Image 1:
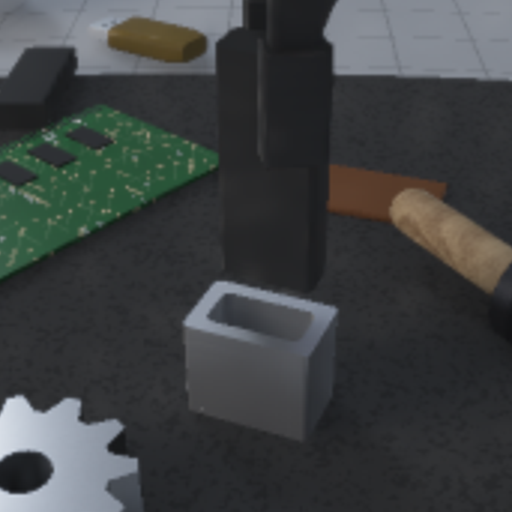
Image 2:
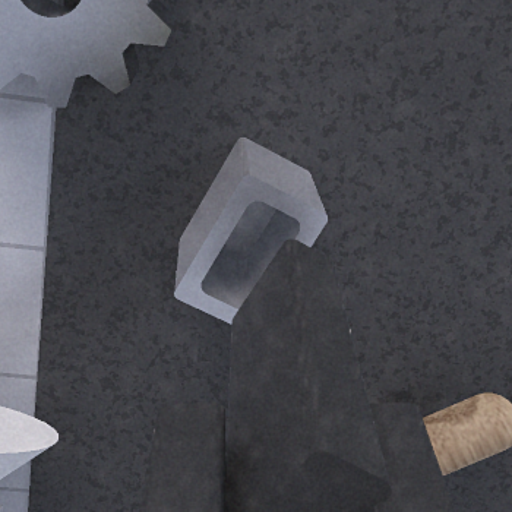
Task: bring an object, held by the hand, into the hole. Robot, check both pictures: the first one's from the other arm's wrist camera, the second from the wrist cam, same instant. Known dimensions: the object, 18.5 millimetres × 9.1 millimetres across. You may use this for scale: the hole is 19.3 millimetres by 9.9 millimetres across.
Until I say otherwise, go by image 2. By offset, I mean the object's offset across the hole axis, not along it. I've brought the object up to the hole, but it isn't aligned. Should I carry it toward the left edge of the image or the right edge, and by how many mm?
The left edge, 4 mm
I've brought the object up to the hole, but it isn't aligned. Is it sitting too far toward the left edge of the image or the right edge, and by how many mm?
The right edge, 4 mm
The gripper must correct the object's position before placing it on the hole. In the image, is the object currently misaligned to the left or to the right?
To the right
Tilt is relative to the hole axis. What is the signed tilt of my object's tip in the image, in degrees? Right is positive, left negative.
3°
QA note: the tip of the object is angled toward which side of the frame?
Right
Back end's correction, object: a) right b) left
a
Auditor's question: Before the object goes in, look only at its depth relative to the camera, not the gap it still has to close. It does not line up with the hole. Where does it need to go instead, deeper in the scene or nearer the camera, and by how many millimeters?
Nearer the camera, 4 mm
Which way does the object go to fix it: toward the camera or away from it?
Toward the camera, 4 mm.
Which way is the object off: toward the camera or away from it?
Away from the camera, 4 mm.
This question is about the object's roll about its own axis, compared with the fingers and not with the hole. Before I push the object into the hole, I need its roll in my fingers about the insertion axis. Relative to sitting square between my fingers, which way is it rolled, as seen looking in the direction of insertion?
Clockwise
